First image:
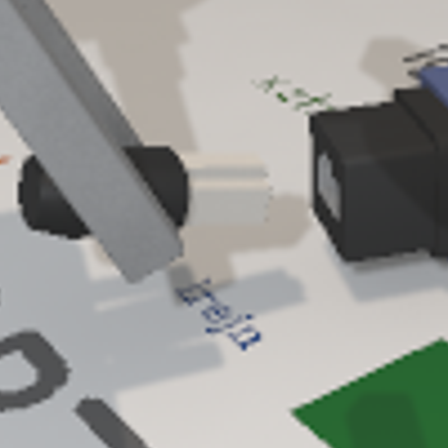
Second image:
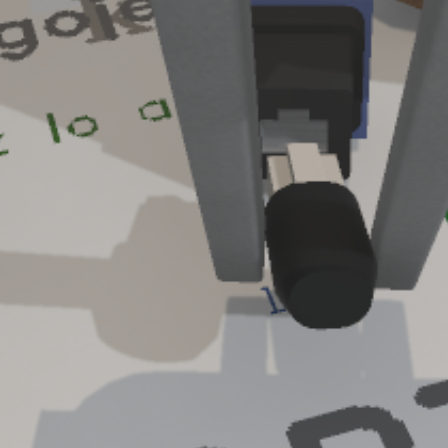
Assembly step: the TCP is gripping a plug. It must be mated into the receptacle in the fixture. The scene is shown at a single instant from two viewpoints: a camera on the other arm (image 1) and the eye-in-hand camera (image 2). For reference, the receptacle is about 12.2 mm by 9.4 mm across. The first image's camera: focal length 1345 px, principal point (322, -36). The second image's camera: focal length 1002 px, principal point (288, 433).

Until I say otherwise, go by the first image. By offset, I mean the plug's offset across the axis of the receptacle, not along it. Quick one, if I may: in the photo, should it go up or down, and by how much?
Down, 1.6 mm
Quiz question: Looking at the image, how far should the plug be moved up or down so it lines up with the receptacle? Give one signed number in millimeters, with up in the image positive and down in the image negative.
-1.6 mm
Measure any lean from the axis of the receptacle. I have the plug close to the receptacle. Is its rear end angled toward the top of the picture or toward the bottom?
Top
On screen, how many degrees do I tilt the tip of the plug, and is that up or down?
7°, up
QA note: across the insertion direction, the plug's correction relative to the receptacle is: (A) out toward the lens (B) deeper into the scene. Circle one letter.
B
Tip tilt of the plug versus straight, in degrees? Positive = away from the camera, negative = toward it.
+14°
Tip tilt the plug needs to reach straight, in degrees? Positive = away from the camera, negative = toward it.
-14°
